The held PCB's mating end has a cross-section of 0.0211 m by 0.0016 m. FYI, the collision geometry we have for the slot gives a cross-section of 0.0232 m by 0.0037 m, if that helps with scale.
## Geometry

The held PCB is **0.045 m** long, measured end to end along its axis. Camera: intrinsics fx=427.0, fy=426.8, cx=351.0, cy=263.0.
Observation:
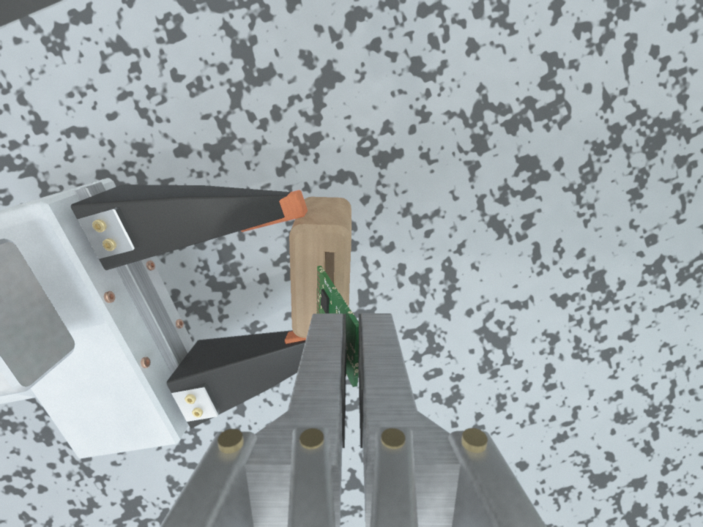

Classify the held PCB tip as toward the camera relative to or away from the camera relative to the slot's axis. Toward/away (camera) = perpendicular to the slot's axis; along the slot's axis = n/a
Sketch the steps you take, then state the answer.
Leading end at (318, 291), slot at (329, 279)
Gap along the axis ≈ 7.8 mm
Pushed straight in, it lands at (320, 282)
Its miss has a component of 3.7 px away from the camera
Scale that way ≈ 2.25 px/mm
Offset = 3.7 / 2.25 = 1.6 mm
Answer: Away
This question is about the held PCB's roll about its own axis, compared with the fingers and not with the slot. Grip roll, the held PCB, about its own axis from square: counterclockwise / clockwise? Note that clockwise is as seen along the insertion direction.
Clockwise
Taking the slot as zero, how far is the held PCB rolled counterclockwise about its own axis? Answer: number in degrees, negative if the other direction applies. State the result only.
-1
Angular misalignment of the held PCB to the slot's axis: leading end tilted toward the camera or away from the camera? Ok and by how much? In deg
Away, 3°
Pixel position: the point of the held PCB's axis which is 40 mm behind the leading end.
(351, 348)
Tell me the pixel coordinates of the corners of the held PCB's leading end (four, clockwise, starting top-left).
(317, 265), (321, 265), (320, 314), (316, 315)
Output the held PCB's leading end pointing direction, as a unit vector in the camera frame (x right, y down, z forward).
[-0.32, -0.38, 0.87]
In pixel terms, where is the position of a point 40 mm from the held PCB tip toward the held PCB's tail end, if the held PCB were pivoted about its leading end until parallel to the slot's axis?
(309, 353)
